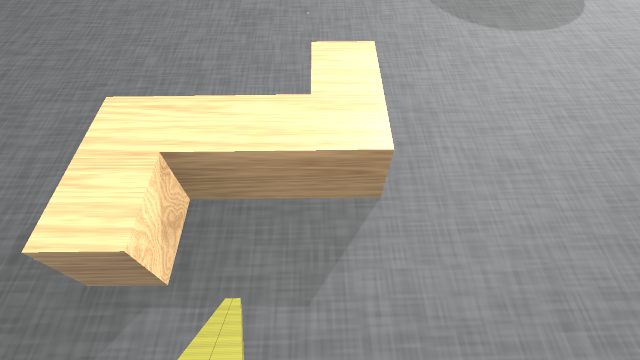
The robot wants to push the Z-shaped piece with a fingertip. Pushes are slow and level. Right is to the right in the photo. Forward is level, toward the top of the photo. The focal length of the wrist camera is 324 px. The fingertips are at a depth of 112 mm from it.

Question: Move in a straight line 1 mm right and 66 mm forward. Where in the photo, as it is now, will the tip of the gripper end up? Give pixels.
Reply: (257, 154)

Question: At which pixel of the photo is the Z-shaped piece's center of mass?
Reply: (248, 148)

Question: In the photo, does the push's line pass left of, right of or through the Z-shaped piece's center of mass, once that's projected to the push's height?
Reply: Through it

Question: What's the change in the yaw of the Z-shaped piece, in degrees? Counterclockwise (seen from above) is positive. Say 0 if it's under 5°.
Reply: 0

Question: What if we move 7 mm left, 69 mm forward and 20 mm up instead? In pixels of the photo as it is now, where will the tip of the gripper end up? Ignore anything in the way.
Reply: (232, 121)

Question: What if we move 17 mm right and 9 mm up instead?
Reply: (281, 296)

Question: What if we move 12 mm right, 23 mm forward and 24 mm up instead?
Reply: (264, 211)

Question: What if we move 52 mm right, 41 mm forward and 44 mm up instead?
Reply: (393, 127)
